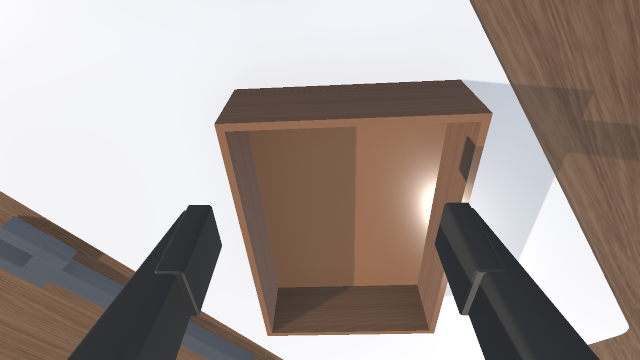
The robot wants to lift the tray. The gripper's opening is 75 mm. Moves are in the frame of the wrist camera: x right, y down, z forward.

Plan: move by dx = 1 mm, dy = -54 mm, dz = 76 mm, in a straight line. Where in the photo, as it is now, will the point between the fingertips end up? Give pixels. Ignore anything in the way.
[326, 111]

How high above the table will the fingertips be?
8 mm

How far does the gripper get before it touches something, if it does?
About 58 mm

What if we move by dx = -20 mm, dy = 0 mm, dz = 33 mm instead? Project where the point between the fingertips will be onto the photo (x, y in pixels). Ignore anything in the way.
[280, 215]

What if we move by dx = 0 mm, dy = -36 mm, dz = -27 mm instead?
[329, 101]

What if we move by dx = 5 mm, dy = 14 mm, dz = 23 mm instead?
[338, 252]
